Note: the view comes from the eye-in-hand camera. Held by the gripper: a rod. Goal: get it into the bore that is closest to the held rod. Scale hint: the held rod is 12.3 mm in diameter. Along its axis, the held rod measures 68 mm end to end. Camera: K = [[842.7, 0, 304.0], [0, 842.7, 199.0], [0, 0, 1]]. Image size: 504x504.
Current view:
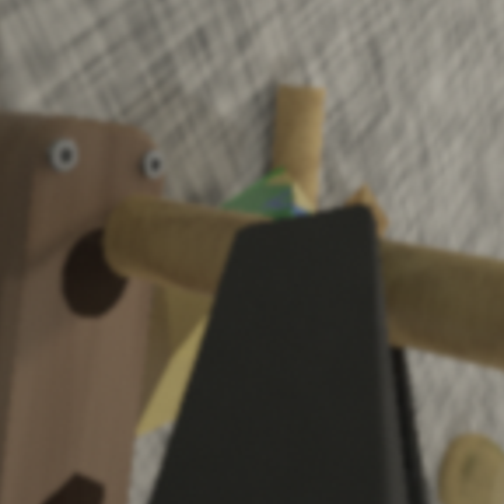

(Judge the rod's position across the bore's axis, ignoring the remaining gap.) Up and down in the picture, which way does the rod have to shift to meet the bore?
Down
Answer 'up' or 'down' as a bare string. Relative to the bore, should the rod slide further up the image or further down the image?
down
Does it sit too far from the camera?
Yes.
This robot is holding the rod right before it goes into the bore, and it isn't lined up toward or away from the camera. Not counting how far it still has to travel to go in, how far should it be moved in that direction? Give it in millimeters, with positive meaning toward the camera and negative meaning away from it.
+5.4 mm
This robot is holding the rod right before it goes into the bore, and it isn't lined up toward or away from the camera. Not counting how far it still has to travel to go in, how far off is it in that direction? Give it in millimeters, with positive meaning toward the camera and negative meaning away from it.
-5.4 mm
